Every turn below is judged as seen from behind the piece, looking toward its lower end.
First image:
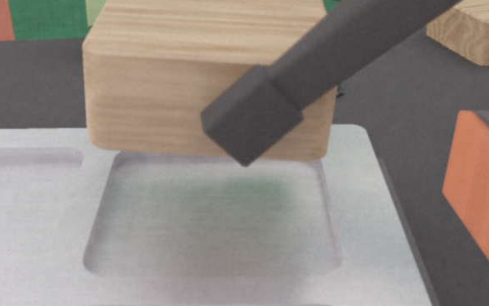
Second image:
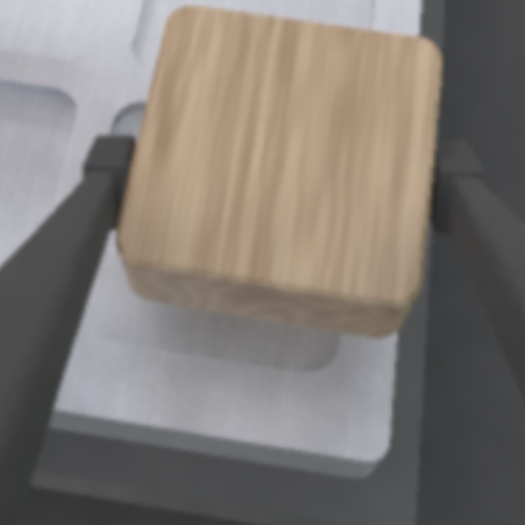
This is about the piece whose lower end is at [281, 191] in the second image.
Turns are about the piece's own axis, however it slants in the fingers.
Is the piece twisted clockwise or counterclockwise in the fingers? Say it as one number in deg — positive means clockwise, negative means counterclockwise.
8
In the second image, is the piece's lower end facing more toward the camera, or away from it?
away
